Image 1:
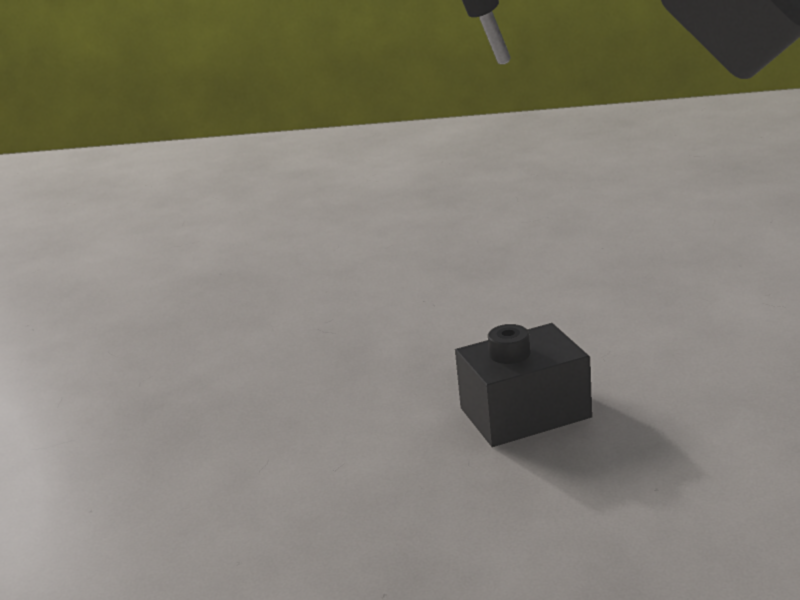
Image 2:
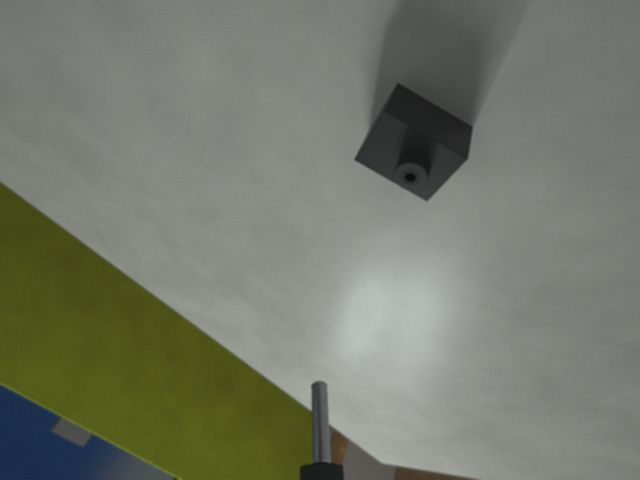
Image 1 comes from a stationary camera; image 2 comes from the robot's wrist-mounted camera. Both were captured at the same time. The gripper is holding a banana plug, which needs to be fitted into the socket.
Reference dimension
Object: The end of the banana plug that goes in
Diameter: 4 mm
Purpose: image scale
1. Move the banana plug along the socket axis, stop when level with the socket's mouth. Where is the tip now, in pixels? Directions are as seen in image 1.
[522, 326]
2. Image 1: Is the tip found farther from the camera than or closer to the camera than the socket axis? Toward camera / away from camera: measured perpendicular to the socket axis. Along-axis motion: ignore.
farther
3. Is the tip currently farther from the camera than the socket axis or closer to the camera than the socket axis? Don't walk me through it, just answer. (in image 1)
farther
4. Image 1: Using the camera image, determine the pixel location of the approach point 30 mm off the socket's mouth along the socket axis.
[502, 249]
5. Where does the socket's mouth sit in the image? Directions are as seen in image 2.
[410, 177]
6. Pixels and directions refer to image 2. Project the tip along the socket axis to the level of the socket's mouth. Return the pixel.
[394, 172]
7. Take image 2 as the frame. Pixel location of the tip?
[319, 382]
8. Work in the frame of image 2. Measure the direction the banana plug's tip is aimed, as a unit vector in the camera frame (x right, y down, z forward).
[-0.02, -0.77, 0.64]
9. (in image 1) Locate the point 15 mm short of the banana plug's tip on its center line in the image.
[487, 17]
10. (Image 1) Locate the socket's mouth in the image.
[508, 333]
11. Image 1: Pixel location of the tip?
[505, 61]
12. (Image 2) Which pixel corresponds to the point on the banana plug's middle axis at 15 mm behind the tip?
[321, 451]
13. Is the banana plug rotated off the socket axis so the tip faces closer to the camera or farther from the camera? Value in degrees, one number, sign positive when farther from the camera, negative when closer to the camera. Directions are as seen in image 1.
14
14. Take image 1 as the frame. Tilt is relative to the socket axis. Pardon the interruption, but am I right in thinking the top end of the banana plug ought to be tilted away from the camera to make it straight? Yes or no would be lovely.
Yes
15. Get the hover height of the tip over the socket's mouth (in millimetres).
88 mm
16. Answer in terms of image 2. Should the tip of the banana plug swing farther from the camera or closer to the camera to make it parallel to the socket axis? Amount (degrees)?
0 deg
